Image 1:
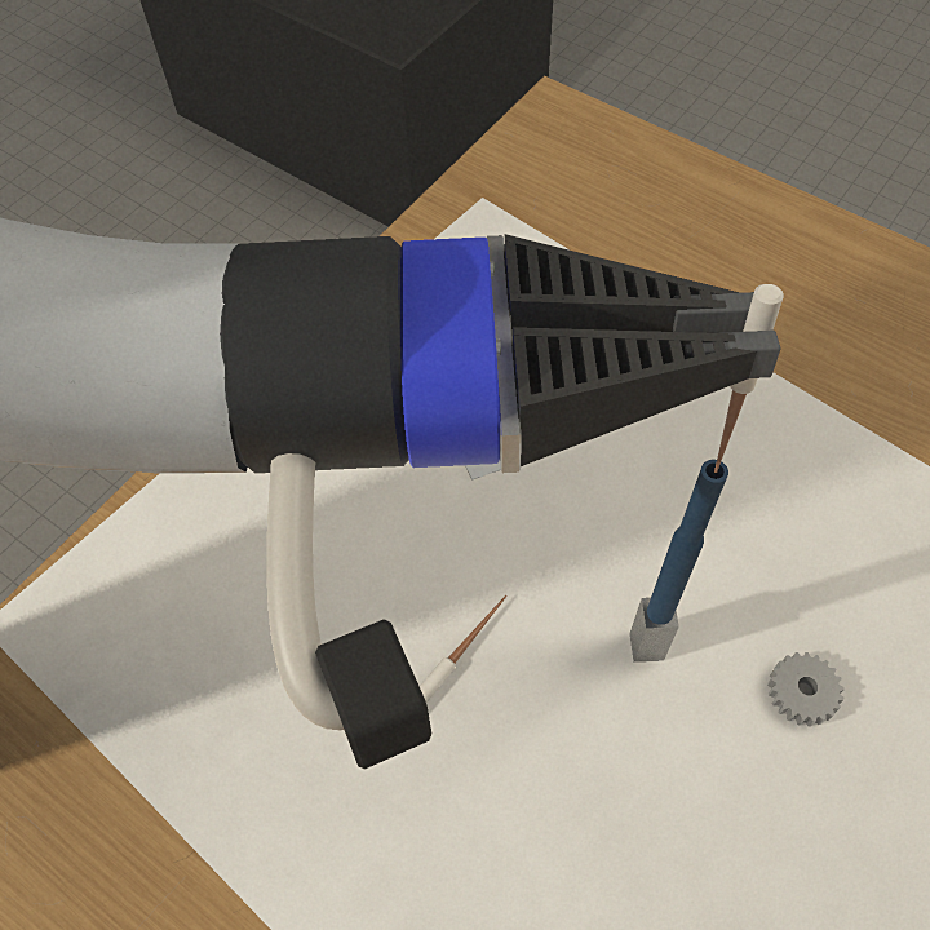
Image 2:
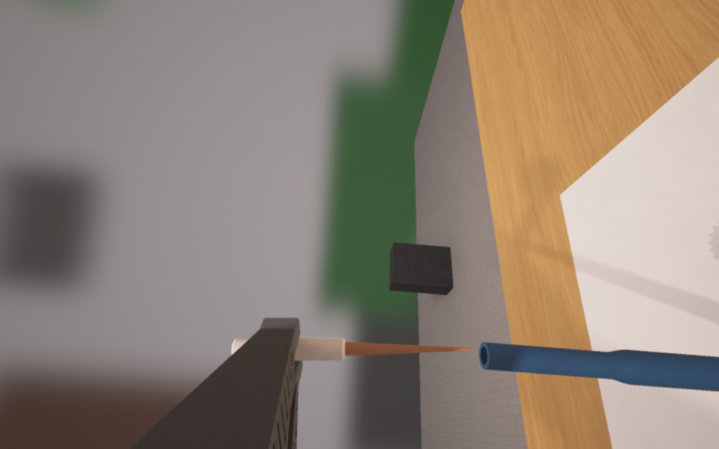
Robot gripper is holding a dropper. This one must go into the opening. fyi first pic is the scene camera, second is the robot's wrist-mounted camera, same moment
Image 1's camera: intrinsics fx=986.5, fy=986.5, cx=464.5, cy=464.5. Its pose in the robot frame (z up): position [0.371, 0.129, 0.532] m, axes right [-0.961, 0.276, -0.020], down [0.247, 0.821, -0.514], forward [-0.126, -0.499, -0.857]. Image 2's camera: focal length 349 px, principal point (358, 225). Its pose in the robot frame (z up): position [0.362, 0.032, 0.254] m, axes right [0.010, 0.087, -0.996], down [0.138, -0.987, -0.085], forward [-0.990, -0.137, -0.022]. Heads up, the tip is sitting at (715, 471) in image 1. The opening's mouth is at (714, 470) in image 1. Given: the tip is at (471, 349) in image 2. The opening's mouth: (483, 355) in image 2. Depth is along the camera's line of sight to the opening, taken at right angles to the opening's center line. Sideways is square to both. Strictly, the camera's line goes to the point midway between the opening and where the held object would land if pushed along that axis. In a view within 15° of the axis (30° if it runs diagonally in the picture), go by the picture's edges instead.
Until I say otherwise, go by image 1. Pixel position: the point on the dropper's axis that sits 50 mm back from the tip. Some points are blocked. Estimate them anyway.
(740, 387)
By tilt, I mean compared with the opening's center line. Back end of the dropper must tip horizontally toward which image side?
Right
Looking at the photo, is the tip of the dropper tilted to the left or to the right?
To the right.
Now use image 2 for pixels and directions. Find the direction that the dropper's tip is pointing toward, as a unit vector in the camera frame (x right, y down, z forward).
[1.00, 0.00, 0.00]
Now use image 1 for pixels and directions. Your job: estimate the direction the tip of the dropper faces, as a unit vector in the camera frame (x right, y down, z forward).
[0.03, 0.59, 0.81]
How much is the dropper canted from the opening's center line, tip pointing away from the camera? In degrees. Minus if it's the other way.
-4
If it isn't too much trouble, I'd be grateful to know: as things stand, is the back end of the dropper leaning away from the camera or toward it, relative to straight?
Away
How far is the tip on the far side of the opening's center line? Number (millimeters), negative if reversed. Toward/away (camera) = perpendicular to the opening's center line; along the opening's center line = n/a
-4.5
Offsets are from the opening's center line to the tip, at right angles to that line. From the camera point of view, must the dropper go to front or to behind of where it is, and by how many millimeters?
To behind, 4.5 mm
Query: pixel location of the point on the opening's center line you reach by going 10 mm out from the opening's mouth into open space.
(720, 457)
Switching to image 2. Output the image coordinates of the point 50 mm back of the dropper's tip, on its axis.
(347, 348)
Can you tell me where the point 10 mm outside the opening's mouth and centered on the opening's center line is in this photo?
(459, 353)
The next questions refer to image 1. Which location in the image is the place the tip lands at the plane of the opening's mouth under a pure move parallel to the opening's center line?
(712, 480)
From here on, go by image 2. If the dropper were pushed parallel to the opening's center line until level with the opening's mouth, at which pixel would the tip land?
(487, 350)
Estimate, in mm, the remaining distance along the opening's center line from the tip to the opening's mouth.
6.6 mm
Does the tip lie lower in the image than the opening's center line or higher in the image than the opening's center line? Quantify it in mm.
higher, 2.1 mm
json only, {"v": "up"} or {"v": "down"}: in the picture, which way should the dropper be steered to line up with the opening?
{"v": "down"}
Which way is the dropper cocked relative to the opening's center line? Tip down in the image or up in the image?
up
